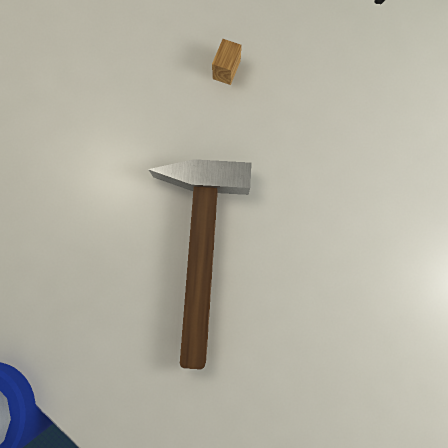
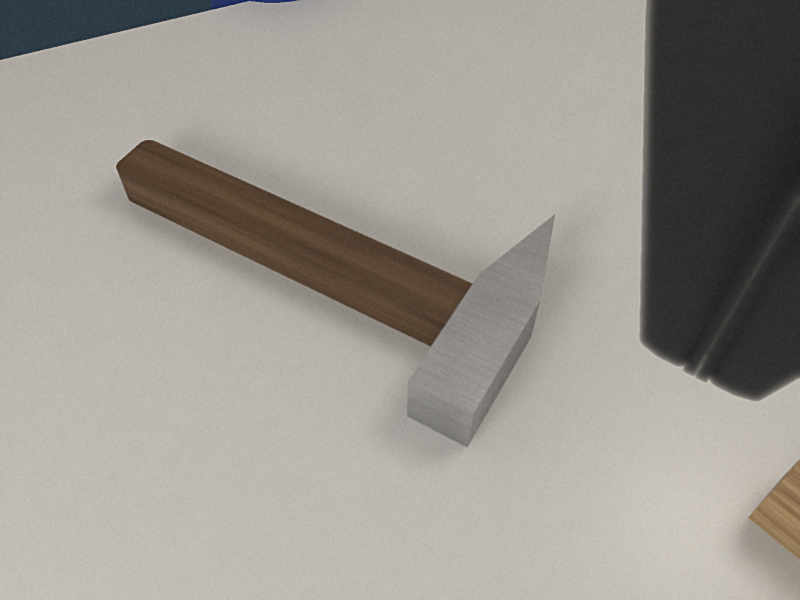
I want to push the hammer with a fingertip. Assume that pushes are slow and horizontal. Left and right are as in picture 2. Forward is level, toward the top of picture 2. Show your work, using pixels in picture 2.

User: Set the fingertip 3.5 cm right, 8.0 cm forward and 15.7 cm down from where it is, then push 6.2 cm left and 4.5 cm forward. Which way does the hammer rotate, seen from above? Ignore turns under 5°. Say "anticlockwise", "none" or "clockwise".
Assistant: Center of mass: [465, 324]
Path: [607, 407] to [426, 301]
Looking along the push, its line passes 0.5 cm left of the center of mass.
Pushing on the left turns it clockwise.
Answer: clockwise
